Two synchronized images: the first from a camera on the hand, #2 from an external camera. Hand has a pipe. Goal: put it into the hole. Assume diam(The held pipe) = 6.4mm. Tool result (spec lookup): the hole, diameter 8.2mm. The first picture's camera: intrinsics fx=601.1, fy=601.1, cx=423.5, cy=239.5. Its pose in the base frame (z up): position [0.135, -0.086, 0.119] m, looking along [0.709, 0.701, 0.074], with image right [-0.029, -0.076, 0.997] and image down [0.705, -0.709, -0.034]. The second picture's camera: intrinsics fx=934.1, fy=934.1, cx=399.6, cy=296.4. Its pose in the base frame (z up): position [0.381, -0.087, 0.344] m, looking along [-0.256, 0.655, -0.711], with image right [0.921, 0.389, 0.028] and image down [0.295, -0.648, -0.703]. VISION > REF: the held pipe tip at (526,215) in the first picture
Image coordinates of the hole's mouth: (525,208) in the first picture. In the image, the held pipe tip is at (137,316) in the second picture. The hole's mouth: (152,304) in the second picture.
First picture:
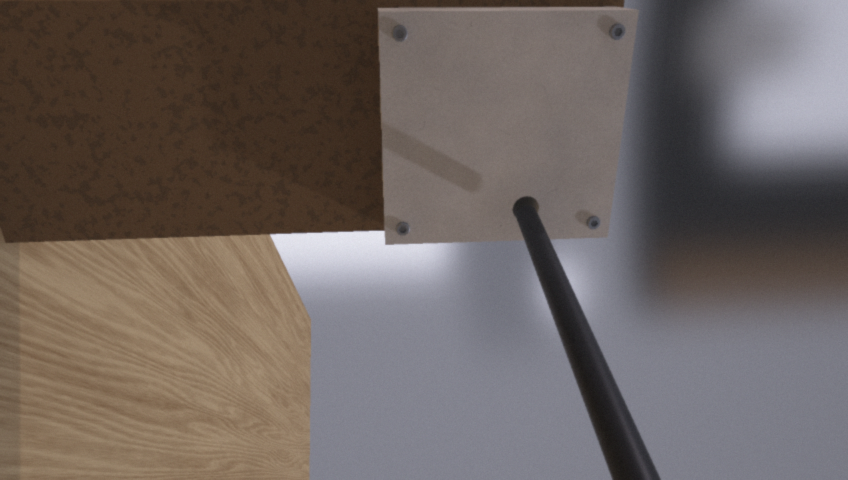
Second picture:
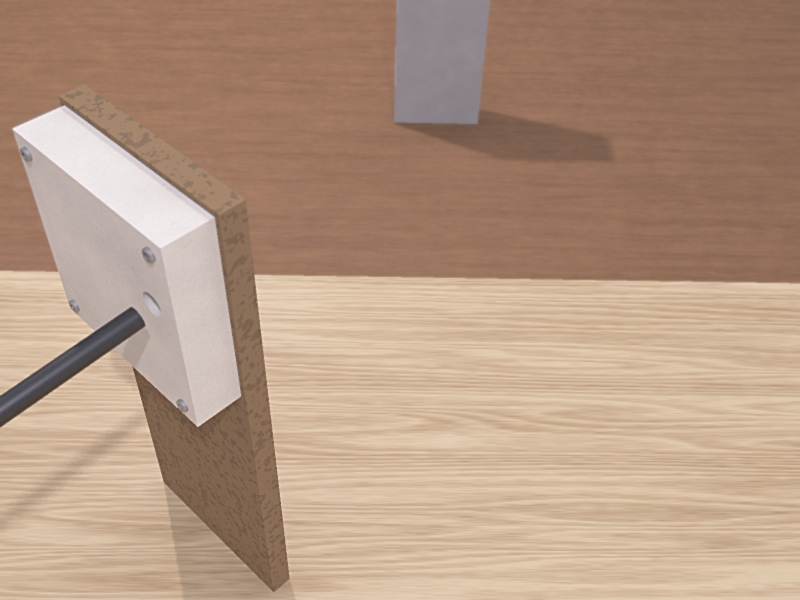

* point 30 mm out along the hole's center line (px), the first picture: (552,250)
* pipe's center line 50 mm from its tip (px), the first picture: (561,298)
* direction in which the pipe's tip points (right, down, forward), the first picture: [0.00, -0.41, 0.91]
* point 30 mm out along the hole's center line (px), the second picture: (51,365)
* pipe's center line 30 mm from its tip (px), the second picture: (38,385)
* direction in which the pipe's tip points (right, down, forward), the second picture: [0.69, -0.56, 0.46]
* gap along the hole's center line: 4.8 mm
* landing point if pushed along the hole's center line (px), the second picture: (153,307)
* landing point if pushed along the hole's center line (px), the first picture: (522,209)
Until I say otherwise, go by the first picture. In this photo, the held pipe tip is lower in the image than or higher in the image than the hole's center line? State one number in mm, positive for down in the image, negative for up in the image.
0.1
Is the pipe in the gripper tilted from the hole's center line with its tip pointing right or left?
right
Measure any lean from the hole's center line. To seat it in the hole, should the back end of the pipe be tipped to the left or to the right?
right
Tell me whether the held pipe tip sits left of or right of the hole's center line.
left
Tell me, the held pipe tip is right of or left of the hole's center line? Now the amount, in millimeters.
left, 0.9 mm
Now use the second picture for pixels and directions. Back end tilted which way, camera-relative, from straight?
Away from the camera.
